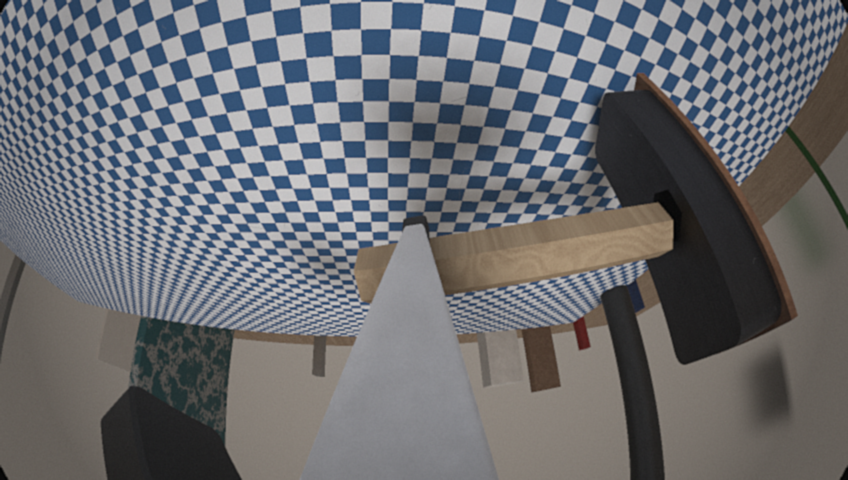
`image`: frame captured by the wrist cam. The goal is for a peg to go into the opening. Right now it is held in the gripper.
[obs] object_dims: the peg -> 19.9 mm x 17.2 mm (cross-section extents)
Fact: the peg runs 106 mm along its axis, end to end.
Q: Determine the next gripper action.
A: Swing the peg's tail end 2.1 degrees down in the image and 3.8 degrees farther from the camera, pivoting on its tip. Twist it 16.2 degrees clockwise, as seen from its tail end. Move the peg 4.1 mm up in the image and 1.9 mm closer to the camera. Then guide it straight in.
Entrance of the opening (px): (666, 216)
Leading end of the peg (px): (658, 230)
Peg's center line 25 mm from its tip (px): (602, 240)
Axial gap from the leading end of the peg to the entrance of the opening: 3.6 mm
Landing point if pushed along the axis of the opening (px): (665, 228)
